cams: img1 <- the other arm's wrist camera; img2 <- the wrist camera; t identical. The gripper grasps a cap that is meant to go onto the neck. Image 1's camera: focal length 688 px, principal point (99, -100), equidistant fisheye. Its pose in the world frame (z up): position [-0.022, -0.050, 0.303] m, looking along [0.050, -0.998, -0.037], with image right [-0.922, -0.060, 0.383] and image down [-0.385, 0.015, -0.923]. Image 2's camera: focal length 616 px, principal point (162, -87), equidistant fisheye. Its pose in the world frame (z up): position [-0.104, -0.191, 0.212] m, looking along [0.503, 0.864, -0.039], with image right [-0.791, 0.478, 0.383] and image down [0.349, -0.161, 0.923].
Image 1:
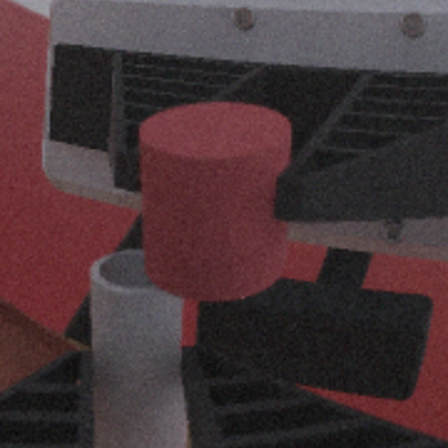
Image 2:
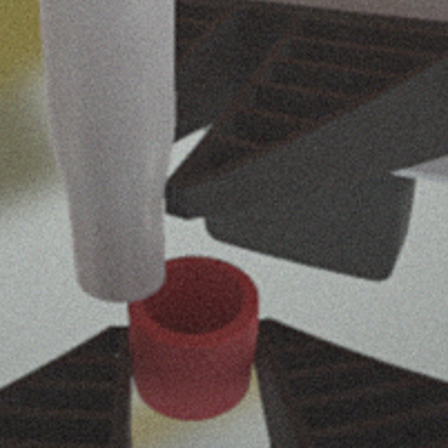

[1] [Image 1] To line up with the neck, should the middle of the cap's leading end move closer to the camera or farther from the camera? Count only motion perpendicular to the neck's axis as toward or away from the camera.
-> farther
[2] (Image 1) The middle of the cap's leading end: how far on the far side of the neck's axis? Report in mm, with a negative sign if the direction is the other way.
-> -2
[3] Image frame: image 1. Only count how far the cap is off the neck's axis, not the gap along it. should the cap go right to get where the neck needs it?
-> no
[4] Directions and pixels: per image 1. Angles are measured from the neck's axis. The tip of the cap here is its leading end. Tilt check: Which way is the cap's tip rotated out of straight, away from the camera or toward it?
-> The tip is rotated 4° away from the camera.
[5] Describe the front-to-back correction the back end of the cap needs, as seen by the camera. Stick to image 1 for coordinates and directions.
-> Leaning away from the camera
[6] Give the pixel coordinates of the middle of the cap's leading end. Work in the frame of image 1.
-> (214, 263)
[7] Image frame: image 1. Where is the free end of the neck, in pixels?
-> (137, 269)
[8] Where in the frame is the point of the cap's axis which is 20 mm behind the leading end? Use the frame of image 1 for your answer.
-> (215, 130)
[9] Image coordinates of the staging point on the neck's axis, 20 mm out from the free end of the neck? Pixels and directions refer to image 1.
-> (137, 137)
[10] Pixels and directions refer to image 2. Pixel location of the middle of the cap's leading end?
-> (193, 297)
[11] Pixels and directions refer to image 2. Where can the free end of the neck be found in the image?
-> (120, 275)
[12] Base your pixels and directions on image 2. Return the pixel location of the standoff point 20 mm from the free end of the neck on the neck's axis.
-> (126, 361)
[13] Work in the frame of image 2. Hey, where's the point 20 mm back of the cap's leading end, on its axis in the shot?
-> (192, 374)
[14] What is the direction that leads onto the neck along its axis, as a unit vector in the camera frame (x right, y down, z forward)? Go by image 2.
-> [-0.02, -0.99, -0.12]
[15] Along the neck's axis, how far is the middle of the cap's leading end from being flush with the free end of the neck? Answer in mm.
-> 2 mm
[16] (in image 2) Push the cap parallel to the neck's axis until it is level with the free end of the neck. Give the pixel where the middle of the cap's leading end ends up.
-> (193, 286)
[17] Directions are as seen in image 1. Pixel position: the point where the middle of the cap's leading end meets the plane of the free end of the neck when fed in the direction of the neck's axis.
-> (214, 276)
